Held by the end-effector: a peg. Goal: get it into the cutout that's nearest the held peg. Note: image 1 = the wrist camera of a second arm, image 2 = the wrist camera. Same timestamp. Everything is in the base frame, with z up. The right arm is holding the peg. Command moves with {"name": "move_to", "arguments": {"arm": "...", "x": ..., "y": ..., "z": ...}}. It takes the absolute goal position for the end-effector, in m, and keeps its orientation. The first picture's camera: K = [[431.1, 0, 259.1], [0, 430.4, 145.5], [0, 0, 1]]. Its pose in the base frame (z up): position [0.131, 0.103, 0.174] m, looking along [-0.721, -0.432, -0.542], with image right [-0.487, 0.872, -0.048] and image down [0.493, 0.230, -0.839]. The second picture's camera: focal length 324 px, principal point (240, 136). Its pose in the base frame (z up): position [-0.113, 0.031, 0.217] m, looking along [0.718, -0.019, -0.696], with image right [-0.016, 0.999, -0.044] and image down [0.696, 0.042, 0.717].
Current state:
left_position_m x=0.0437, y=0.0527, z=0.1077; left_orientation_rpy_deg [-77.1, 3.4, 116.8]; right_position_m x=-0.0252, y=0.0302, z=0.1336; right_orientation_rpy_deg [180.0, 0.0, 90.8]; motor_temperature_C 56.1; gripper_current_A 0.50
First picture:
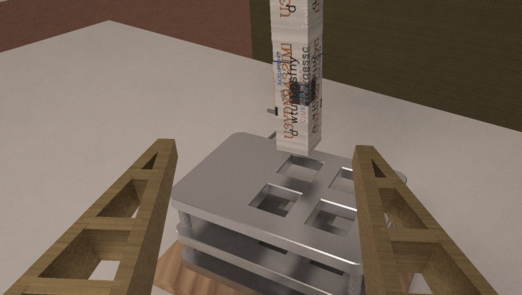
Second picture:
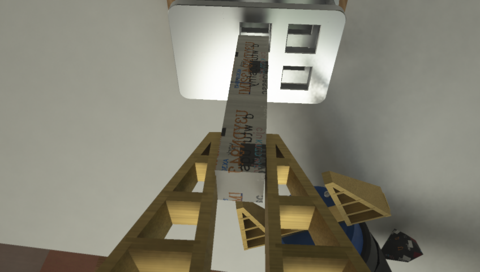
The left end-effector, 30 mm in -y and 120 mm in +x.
{"name": "move_to", "arguments": {"arm": "left", "x": 0.1637, "y": 0.0227, "z": 0.1077}}

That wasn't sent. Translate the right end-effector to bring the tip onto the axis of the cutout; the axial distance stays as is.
{"name": "move_to", "arguments": {"arm": "right", "x": -0.0250, "y": 0.0311, "z": 0.1336}}
